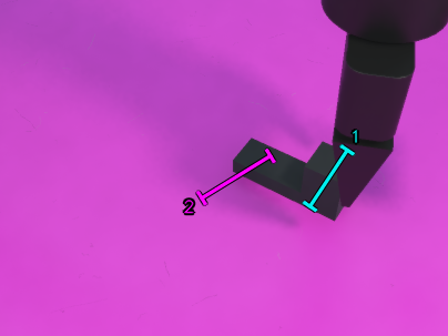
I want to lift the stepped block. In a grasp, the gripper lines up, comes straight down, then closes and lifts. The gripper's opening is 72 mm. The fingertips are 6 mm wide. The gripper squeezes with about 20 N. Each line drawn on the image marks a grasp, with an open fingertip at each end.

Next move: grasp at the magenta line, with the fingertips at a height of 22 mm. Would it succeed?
No
